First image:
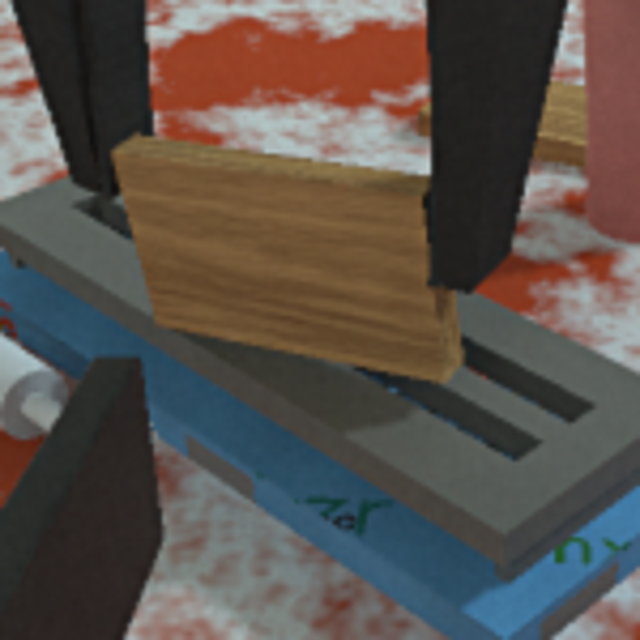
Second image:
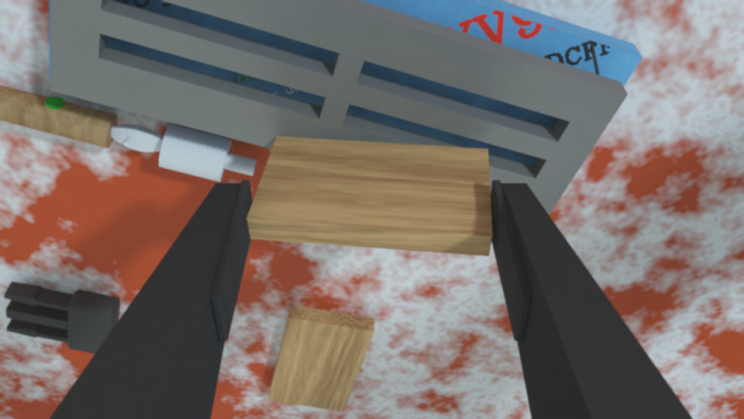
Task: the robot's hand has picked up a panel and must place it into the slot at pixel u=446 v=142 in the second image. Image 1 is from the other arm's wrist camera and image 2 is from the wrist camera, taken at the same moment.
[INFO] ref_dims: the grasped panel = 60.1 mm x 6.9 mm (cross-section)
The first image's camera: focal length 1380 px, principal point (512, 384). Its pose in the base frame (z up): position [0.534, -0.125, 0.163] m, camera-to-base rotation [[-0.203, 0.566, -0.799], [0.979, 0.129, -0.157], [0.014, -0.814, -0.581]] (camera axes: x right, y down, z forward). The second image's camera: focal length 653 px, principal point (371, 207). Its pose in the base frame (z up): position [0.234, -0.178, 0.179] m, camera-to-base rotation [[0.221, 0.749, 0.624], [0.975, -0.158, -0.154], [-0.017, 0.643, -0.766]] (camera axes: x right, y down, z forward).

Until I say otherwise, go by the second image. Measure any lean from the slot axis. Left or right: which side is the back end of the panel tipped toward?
Left
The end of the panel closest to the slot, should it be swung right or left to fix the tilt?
It should be swung left.
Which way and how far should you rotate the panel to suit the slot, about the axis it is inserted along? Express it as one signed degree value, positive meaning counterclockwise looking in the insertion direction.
-18°
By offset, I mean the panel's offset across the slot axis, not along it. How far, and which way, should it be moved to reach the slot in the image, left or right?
18.9 mm right
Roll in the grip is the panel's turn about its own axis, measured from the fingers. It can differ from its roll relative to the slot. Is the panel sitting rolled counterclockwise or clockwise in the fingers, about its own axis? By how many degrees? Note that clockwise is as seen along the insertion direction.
0 deg
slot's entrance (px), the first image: (401, 379)
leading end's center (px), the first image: (304, 343)
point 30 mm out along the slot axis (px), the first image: (395, 229)
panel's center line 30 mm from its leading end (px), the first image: (275, 193)
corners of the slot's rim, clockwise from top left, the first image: (274, 323), (304, 308), (544, 442), (515, 462)
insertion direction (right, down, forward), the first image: [-0.01, 0.81, 0.58]
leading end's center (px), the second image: (380, 151)
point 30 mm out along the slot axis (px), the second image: (454, 210)
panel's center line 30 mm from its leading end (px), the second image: (369, 222)
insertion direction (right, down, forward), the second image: [0.02, -0.64, 0.77]
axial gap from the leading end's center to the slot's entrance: 2.8 mm
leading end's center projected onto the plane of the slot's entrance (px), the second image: (381, 146)
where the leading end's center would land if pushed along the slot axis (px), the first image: (305, 357)
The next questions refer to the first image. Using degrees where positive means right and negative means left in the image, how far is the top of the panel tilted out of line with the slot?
-5°
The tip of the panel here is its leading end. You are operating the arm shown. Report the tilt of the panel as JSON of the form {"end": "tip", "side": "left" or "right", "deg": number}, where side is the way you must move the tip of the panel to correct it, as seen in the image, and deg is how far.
{"end": "tip", "side": "left", "deg": 5}
